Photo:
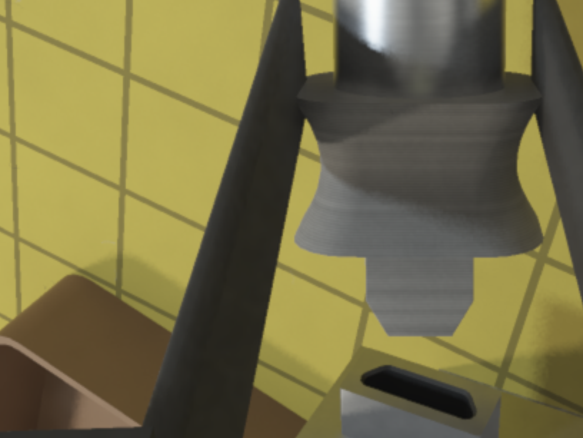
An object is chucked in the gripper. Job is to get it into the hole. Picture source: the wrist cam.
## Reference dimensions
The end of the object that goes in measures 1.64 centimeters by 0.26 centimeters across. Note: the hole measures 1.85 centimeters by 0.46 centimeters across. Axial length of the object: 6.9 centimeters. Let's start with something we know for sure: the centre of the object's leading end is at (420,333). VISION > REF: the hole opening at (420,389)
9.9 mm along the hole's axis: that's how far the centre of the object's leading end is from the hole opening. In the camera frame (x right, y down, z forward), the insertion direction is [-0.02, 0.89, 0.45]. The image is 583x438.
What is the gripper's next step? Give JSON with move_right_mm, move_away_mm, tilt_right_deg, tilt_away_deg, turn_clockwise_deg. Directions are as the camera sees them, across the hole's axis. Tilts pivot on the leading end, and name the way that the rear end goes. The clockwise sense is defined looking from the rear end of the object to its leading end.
{"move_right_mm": 0.2, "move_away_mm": -1.7, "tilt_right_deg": 1, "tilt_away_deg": -18, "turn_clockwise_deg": 22}
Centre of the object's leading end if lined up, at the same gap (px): (421,341)
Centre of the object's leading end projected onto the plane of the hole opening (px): (419,381)
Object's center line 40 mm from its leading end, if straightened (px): (423,107)
